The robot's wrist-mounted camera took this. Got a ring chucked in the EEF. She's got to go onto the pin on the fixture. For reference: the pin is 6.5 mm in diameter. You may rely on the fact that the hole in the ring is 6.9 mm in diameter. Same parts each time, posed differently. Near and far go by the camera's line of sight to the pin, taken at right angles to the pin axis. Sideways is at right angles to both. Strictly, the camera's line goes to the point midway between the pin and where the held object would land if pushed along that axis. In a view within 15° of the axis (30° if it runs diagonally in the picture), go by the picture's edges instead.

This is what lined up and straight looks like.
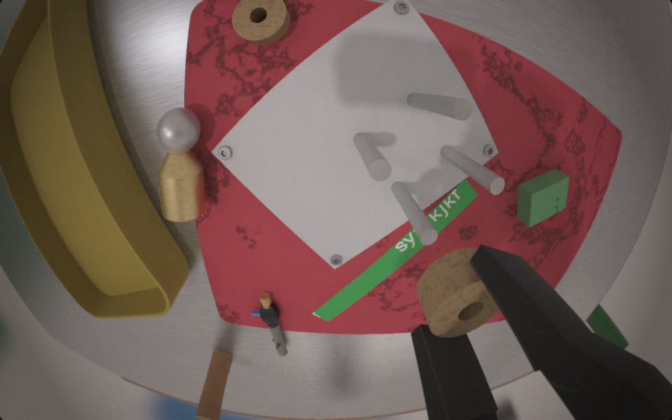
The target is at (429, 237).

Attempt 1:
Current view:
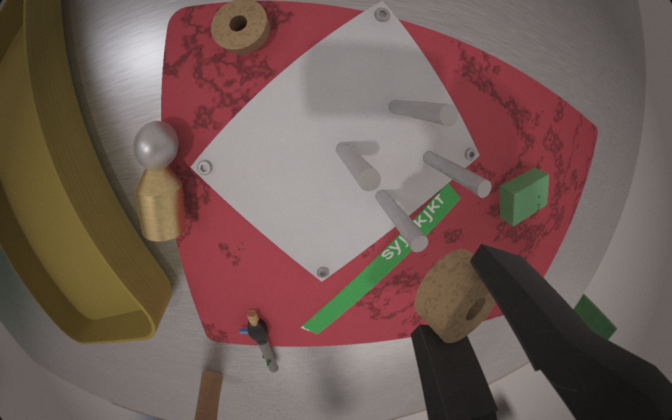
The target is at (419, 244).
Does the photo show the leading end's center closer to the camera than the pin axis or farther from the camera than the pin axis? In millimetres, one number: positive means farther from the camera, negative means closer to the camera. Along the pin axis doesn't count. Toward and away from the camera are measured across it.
-1
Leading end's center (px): (445, 284)
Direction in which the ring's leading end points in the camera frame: [-0.35, -0.33, 0.87]
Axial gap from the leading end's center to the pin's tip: 21 mm

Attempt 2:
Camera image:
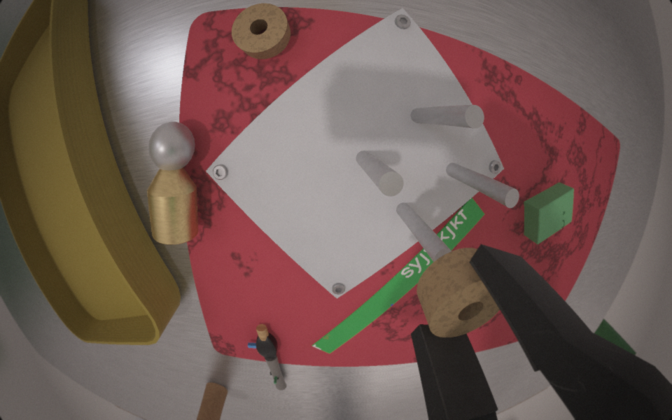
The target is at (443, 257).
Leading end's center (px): (453, 279)
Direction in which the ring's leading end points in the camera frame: [-0.04, -0.47, 0.88]
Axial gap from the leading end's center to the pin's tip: 10 mm

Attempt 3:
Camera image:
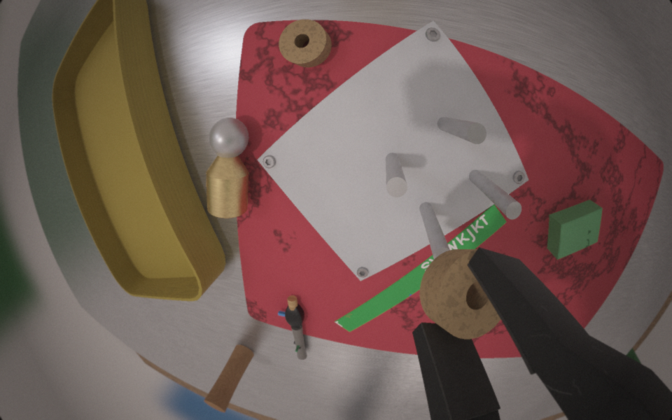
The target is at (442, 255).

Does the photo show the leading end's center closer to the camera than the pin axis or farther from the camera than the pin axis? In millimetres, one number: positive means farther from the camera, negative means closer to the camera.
-2
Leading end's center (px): (455, 288)
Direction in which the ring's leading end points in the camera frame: [-0.02, 0.14, 0.99]
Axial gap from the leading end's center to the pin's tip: 20 mm

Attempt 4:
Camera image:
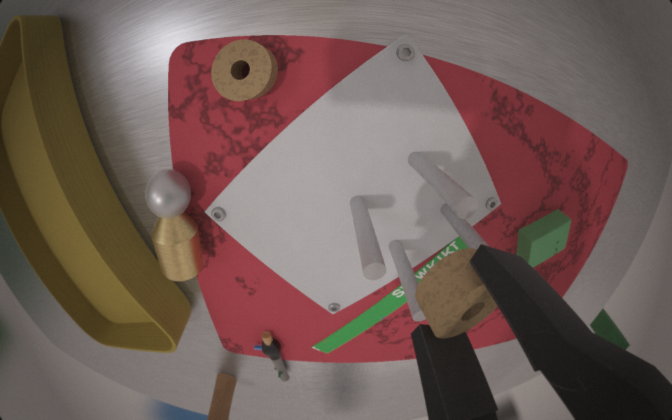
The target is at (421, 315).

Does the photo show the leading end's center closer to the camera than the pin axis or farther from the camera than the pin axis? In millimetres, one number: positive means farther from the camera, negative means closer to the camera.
-20
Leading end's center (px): (450, 279)
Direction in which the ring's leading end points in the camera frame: [-0.20, -0.50, 0.84]
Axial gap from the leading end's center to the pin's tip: 6 mm
